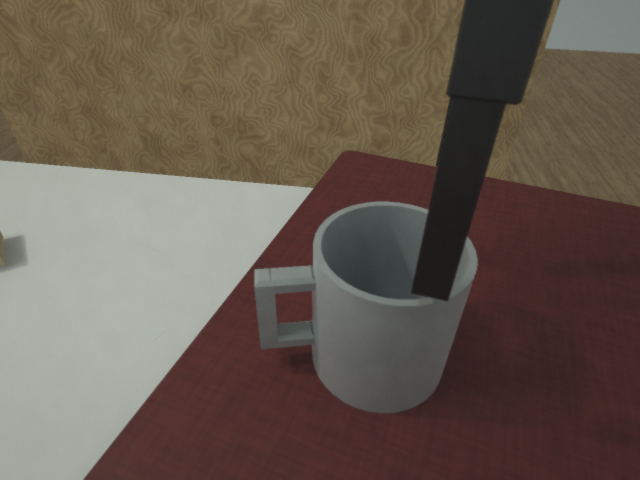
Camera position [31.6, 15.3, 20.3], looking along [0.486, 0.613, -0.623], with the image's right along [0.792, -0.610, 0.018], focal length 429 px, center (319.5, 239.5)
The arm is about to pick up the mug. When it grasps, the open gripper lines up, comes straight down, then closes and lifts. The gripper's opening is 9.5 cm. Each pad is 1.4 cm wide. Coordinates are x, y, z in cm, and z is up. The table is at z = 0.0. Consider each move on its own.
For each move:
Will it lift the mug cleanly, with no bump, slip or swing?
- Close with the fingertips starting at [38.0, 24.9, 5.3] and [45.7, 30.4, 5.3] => Yes
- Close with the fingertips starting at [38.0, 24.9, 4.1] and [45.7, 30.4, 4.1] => Yes
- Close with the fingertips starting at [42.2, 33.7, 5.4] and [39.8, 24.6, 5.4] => No
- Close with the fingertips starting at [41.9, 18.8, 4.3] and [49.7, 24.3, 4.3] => No
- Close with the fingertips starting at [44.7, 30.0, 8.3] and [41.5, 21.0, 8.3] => No
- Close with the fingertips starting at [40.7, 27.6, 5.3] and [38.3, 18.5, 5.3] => No
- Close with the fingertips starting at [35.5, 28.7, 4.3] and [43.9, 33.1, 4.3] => No
